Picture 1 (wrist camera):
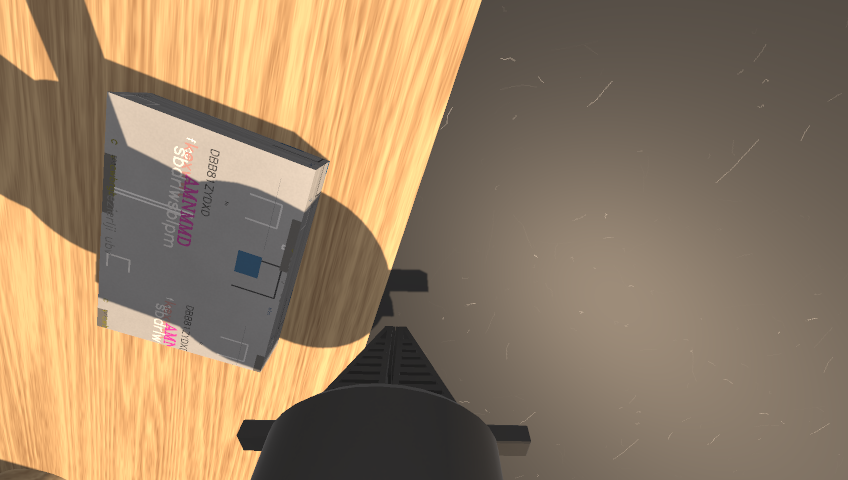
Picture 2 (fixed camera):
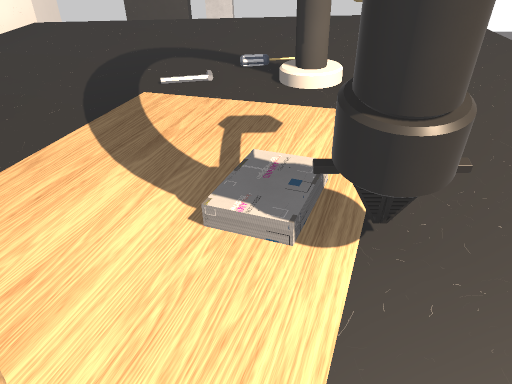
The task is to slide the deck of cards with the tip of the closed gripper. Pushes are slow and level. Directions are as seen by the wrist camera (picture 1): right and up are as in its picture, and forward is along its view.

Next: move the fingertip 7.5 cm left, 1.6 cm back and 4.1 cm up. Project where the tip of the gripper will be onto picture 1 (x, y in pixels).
[204, 240]

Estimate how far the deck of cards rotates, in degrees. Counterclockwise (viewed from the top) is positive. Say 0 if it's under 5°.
0

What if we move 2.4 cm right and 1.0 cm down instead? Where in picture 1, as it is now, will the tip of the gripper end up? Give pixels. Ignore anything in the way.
[448, 355]

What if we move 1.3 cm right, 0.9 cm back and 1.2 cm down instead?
[425, 366]
